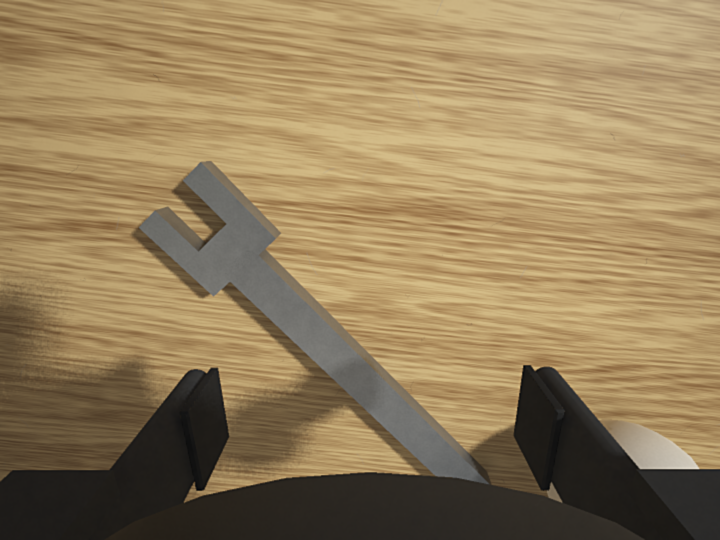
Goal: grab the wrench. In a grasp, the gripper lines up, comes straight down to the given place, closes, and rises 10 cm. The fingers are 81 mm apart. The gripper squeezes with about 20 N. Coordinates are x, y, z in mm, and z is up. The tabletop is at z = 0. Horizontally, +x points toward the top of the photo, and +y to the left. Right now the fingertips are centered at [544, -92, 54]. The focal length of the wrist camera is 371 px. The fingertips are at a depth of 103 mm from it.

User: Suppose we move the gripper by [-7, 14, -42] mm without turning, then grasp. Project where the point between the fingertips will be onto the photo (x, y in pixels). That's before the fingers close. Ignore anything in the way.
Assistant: [331, 345]

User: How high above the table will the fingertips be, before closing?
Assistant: 12 mm

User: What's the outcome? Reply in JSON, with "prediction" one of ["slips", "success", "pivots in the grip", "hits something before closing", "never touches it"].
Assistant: {"prediction": "never touches it"}

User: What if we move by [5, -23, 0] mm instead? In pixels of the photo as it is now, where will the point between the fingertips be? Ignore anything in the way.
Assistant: [455, 386]
